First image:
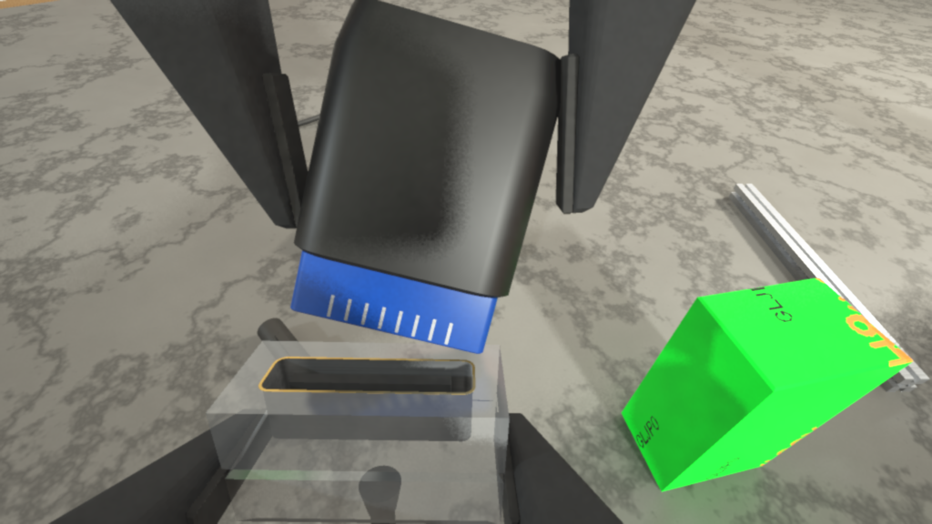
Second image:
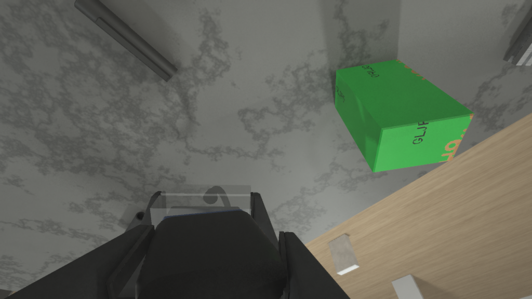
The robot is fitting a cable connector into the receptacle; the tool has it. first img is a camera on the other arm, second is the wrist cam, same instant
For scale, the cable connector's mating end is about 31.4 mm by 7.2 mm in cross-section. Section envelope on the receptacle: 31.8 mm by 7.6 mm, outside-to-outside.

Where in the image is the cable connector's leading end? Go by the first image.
(390, 326)
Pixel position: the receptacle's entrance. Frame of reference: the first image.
(371, 374)
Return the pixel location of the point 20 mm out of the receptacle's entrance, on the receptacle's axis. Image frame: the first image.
(361, 257)
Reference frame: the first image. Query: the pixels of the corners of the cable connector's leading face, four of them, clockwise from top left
(287, 310), (303, 299), (480, 341), (483, 355)
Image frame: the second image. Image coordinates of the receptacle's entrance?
(202, 226)
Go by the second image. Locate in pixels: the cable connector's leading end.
(204, 221)
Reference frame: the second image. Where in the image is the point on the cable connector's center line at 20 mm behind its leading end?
(208, 242)
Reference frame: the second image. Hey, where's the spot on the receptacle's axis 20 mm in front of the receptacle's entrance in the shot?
(191, 261)
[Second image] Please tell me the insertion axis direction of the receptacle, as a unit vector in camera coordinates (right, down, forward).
[-0.07, -0.32, 0.95]
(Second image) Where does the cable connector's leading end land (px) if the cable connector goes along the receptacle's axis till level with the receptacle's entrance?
(206, 213)
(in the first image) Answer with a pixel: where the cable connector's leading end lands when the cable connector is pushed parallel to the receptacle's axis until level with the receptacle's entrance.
(391, 351)
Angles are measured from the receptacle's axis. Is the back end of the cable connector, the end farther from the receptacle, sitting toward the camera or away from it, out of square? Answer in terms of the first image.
Away from it
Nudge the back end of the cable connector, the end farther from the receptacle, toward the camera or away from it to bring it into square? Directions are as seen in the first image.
Toward the camera
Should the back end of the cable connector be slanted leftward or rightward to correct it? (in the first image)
It should be slanted leftward.
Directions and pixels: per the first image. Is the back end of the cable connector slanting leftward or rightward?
It slants rightward.
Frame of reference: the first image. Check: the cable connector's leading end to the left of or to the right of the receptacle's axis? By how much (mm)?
3.5 mm right
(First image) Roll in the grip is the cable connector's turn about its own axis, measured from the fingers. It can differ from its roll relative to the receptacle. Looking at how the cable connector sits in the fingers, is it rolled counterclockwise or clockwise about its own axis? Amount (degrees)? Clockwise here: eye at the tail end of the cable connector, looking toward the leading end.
3° counterclockwise
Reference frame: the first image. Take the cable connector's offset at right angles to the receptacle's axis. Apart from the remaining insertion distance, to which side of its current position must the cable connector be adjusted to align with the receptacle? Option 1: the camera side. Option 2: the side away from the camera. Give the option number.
1
